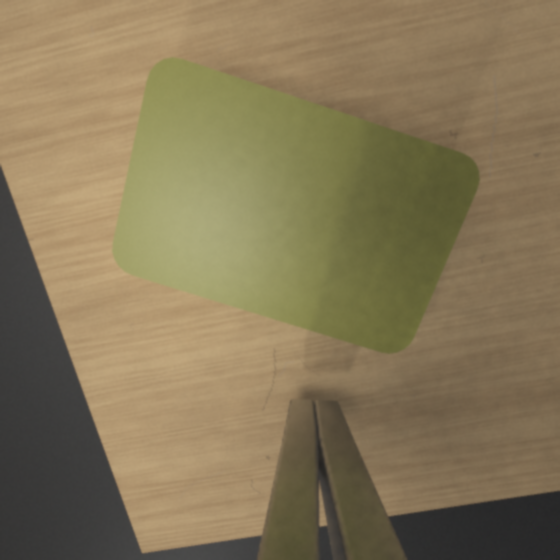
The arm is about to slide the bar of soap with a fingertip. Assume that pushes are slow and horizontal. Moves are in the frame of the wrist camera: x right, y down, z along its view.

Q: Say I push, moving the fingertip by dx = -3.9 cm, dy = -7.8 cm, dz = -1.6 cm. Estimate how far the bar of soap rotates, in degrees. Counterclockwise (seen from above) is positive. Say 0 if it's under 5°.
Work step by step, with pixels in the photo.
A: The push goes from [313, 415] to [184, 166].
In the photo, it goes mostly up.
The center of mass is at [289, 215].
The push's line passes left of the center of mass.
Pushing up, left of the center of mass, turns it clockwise.
Answer: -32

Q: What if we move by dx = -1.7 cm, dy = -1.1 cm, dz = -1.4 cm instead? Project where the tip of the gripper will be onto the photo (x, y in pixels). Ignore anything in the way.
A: [261, 398]
